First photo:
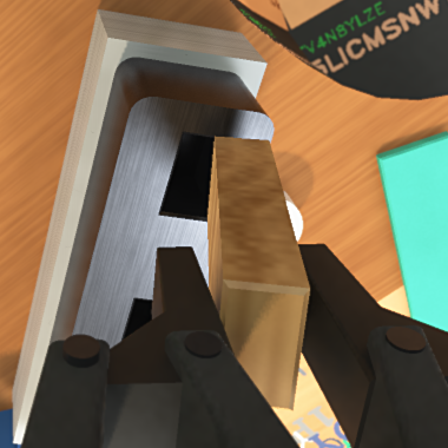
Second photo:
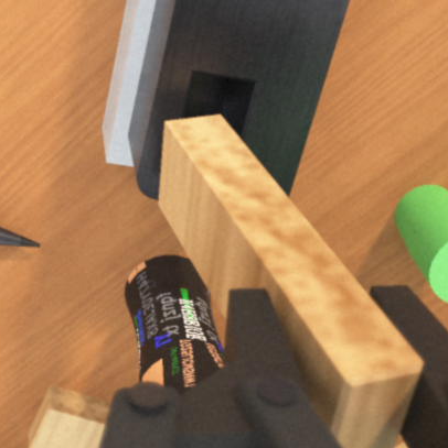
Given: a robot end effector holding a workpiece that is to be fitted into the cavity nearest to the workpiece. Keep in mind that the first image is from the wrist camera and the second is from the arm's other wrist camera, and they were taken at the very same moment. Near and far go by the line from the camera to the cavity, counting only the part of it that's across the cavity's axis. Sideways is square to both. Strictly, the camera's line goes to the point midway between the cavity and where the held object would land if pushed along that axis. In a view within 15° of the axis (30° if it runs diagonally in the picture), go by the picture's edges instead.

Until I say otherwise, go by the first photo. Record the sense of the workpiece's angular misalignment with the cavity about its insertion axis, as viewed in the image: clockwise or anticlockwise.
anticlockwise
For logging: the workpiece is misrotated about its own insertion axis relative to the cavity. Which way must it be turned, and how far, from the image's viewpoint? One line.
clockwise 10.3 degrees
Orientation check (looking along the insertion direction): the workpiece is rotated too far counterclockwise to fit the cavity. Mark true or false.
True
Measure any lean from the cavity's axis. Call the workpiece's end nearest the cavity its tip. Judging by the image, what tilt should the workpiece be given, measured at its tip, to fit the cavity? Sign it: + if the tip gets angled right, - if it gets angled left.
-7.6°
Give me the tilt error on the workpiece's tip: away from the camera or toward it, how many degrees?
Away from the camera, 14.1°
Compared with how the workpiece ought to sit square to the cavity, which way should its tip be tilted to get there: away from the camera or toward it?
Toward it
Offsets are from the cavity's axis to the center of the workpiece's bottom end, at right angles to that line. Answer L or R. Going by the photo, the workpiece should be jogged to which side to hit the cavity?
L
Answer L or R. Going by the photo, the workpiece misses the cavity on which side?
R
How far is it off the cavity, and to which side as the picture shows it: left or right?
7 mm to the right
